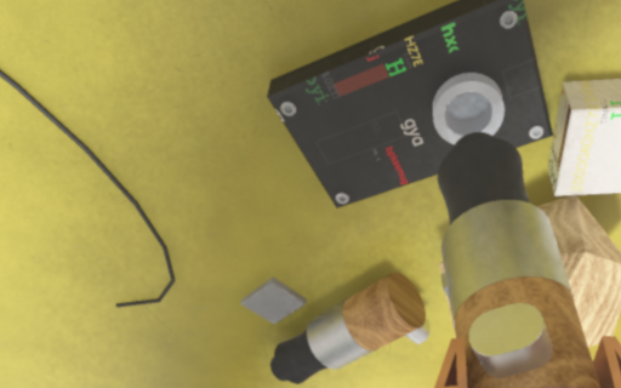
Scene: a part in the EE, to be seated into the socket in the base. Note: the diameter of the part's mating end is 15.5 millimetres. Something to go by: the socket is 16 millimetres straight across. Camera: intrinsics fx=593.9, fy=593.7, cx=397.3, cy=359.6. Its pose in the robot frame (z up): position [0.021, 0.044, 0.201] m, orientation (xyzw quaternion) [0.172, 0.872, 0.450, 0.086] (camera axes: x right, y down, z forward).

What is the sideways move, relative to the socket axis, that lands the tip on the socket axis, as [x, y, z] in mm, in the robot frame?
[1.6, 6.3, 0.0]
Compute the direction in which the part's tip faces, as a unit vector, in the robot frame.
[0.05, -0.07, -1.00]
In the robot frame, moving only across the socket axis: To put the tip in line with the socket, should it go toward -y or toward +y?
+y
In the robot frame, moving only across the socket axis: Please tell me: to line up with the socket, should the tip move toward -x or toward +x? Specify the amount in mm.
+x, 2 mm
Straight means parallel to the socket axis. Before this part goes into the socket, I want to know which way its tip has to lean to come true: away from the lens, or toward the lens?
Away from the lens
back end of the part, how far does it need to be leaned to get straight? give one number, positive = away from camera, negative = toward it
-4°
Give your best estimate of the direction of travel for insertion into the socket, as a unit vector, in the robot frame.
[0.00, 0.00, -1.00]
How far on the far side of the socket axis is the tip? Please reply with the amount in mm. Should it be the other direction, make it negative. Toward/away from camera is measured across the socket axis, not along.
-6
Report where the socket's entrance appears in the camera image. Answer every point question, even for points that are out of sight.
(468,115)
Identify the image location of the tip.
(474,153)
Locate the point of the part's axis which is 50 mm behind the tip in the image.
(504,280)
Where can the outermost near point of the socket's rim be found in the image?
(465,93)
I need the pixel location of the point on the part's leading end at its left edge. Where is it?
(450,158)
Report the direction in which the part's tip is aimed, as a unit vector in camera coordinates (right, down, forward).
[-0.08, -0.84, 0.54]
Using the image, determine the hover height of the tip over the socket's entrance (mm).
30 mm
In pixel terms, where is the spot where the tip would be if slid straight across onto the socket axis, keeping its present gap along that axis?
(475,171)
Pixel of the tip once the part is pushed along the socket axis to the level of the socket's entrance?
(467,97)
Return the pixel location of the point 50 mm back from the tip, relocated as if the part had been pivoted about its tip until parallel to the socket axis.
(490,274)
